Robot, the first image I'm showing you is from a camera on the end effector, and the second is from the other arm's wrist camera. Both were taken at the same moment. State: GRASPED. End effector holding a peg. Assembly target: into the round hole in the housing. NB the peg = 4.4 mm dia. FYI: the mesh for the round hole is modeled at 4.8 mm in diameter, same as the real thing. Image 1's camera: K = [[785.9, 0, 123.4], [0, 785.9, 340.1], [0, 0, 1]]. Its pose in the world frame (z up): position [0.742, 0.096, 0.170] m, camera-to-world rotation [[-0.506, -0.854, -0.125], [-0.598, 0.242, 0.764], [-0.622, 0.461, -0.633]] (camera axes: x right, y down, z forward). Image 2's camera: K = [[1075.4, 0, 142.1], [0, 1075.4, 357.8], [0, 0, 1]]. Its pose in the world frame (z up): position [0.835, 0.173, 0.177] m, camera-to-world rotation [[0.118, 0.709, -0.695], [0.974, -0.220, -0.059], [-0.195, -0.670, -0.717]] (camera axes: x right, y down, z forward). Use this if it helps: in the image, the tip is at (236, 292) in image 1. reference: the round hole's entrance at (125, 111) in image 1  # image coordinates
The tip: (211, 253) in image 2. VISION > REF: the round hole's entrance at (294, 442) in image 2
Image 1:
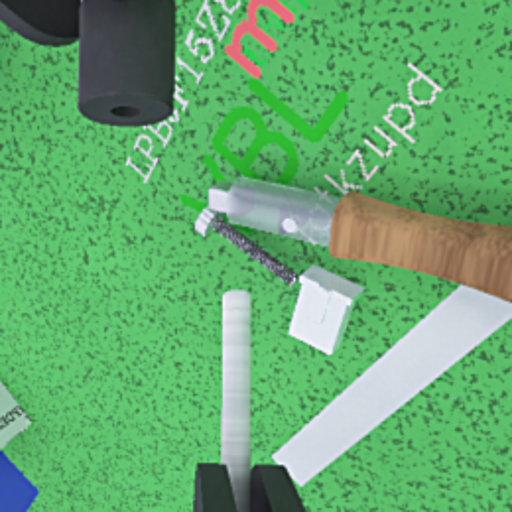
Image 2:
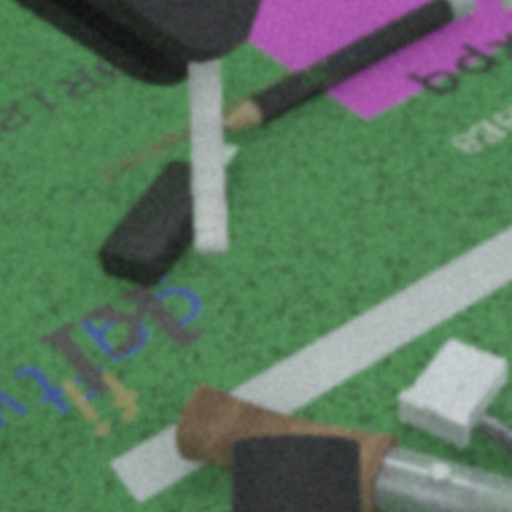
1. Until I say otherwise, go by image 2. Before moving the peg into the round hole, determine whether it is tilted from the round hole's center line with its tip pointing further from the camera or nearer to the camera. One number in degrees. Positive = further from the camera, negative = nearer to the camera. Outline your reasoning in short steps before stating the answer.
Tip at (211, 253)
20 mm back along its center line: (205, 116)
If it were straight, that would be at (211, 116)
The difference has a component of 0.8 px nearer to the camera
At about 2.96 px/mm, that's 0.8 / 2.96 = 0.3 mm
Its back end leans asin(0.3 / 20) = 1° that way, so its tip points further from the camera
Answer: 1
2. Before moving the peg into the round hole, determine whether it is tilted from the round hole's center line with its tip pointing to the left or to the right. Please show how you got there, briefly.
Tip at (211, 253)
20 mm back along its center line: (205, 116)
If it were straight, that would be at (211, 116)
The difference has a component of 5.2 px to the left
At about 7.13 px/mm, that's 5.2 / 7.13 = 0.7 mm
Its back end leans asin(0.7 / 20) = 2° that way, so its tip points to the right
Answer: Right
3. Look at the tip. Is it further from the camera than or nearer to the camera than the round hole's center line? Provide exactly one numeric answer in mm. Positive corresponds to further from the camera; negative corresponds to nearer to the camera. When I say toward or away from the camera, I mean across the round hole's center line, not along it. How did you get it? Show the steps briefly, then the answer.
Image 2: tip at (211, 253), round hole at (294, 442)
Image 1: tip at (236, 292), round hole at (125, 111)
Let g be the gap along the axis, d the offset away from image 2's camera, and s the offset to the right in image 2
s ≈ -10.1 mm
In image 2 it looks 25.8 mm out along the axis: 0.99 g - 0.12 d = 25.8
In image 1 it looks 18.0 mm across the axis (right is positive): 0.8 d - 0.6 s = 18.0
Solving: g = 27.9 mm, d = 14.9 mm
Answer: 14.9
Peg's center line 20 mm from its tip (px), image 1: (236, 421)
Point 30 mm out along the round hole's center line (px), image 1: (120, 303)
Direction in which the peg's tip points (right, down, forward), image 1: [0.02, -1.00, 0.10]
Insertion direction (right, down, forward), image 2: [-0.01, 0.98, -0.20]
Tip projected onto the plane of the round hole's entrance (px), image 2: (212, 455)
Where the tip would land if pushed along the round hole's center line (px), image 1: (240, 116)
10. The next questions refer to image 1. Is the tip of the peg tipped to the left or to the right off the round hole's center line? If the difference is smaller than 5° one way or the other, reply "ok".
ok
